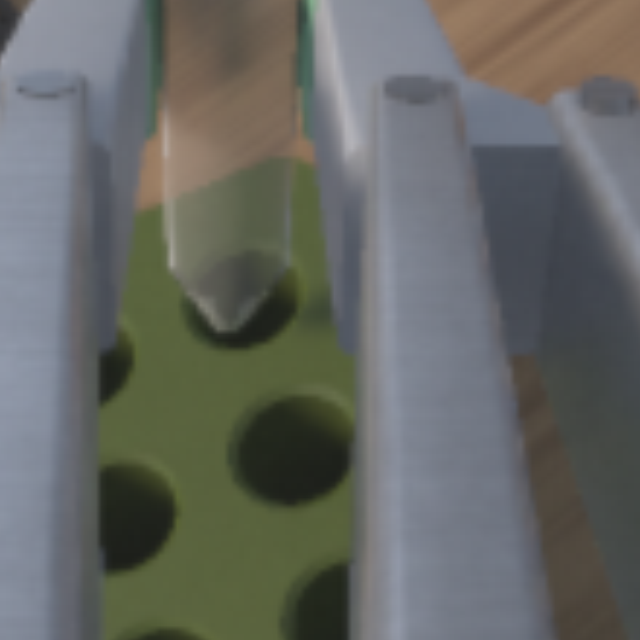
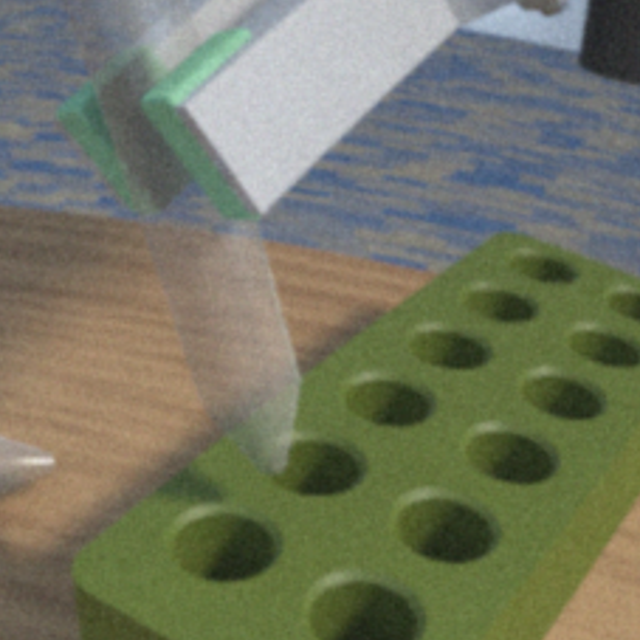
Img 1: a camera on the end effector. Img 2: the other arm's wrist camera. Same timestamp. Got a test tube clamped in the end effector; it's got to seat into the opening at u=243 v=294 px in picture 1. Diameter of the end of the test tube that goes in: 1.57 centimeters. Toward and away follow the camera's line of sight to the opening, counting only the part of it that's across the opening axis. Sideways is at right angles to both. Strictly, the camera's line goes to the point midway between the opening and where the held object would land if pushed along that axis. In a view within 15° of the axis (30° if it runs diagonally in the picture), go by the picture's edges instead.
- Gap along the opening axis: 9.8 mm
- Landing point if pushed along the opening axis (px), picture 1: (247,354)
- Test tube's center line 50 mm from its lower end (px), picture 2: (182,171)
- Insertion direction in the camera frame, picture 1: [0.26, 0.64, 0.72]

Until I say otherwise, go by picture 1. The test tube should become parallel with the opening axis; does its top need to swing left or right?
Left

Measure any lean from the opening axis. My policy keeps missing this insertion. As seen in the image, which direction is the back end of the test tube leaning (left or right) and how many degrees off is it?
Right, 19 degrees
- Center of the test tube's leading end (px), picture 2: (273,468)

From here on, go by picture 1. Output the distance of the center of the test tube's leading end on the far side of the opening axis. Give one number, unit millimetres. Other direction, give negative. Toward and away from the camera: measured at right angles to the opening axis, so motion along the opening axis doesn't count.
-9.4

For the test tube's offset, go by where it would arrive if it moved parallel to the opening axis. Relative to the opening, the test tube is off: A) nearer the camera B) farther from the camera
A
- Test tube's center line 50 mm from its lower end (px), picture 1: (230,47)
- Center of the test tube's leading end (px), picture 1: (227,321)
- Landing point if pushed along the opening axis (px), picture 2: (270,514)
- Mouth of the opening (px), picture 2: (224,540)
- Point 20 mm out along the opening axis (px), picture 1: (201,220)
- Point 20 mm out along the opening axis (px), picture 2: (225,441)
